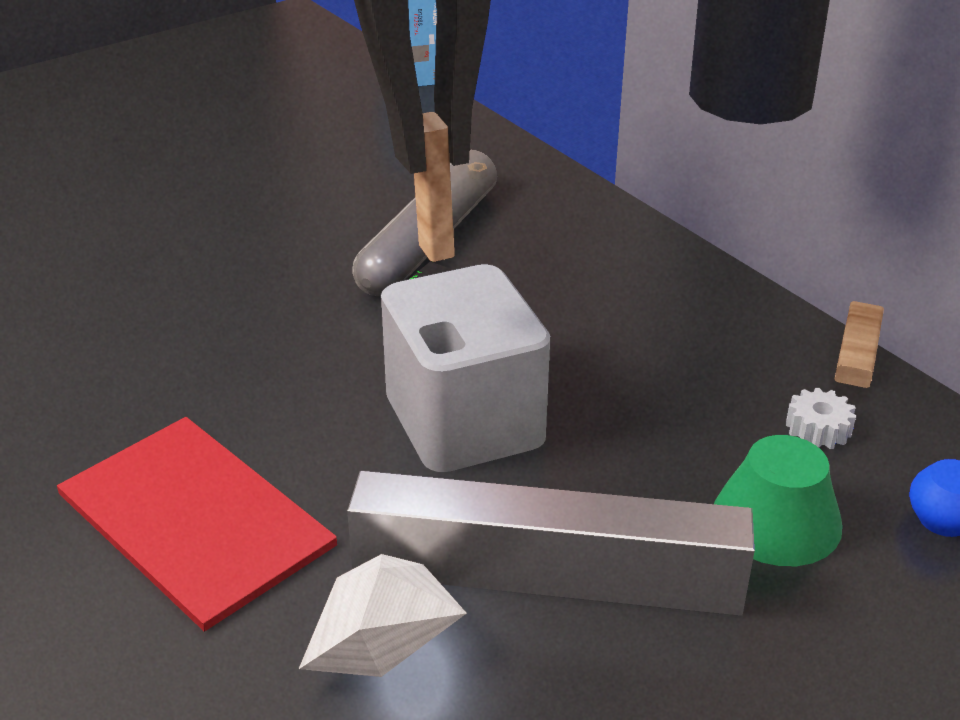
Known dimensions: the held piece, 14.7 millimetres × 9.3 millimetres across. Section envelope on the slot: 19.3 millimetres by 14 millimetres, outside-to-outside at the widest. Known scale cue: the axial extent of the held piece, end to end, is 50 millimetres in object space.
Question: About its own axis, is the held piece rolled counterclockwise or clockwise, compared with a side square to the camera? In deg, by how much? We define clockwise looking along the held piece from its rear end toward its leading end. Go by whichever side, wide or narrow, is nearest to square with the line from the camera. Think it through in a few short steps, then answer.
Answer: Across its leading end, its midline runs from [424, 252] to [448, 247]
Square to the camera, that would run from [423, 250] to [449, 249]
So it's rolled about 18° counterclockwise
Answer: Counterclockwise, 18 degrees
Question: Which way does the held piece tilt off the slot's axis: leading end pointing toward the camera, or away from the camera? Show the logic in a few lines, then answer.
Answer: If it were straight, the held piece would be seen about 58° from end-on
It's seen about 59° from end-on
Its rear end leans 59 - 58 = 1° away from the camera, so its leading end points toward the camera
Answer: Toward
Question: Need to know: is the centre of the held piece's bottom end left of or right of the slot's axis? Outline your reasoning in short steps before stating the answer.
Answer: Leading end at [436, 250], slot at [441, 337]
Gap along the axis ≈ 36.7 mm
Pushed straight in, it lands at [438, 332]
Its miss has a component of 3.5 px left
Scale that way ≈ 2.66 px/mm
Offset = 3.5 / 2.66 = 1.3 mm
Answer: Left
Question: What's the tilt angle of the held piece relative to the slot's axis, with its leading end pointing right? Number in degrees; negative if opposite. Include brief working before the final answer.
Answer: Leading end at [436, 250]
50 mm back along its center line: [428, 122]
If it were straight, that would be at [434, 123]
The difference has a component of 5.3 px left
At about 2.97 px/mm, that's 5.3 / 2.97 = 1.8 mm
Its rear end leans asin(1.8 / 50) = 2° that way, so its leading end points right
Answer: 2
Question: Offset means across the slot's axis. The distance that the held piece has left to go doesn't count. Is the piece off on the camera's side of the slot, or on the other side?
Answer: the other side
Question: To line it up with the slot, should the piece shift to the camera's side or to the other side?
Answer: the camera's side
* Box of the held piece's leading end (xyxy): [417, 237, 456, 262]
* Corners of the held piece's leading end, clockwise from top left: [417, 243], [441, 237], [456, 256], [431, 262]
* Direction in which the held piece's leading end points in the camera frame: [0.03, 0.81, 0.58]
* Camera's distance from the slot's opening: 48.0 cm
